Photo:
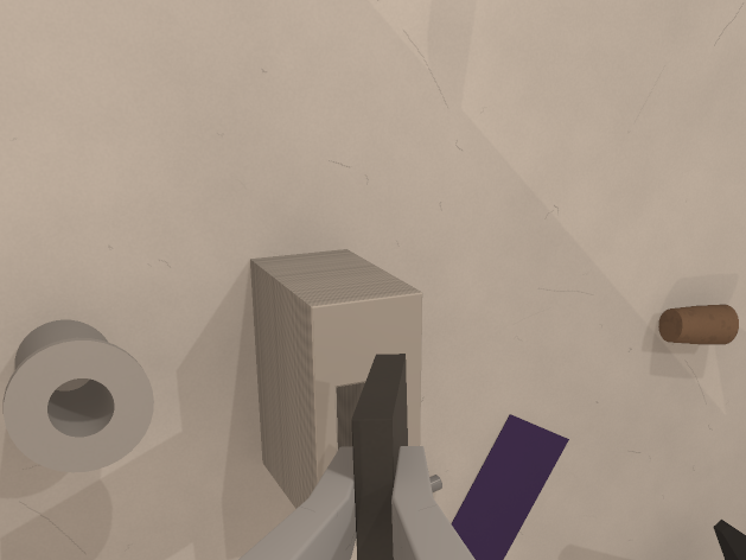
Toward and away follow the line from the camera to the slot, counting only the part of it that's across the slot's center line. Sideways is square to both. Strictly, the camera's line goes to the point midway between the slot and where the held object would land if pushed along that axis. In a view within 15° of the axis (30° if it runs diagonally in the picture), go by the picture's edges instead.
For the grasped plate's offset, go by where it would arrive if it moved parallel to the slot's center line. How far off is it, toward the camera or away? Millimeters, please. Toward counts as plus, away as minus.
+11.2 mm

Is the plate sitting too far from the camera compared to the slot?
No

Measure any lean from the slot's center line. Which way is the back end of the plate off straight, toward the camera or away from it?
Toward the camera, by 26°.

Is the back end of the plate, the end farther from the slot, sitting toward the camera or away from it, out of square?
Toward the camera

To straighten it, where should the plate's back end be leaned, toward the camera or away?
It should be leaned away from the camera.

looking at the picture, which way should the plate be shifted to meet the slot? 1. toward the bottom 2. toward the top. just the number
1

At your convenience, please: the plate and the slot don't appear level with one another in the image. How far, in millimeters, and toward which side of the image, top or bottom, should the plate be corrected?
Toward the bottom, 10.6 mm
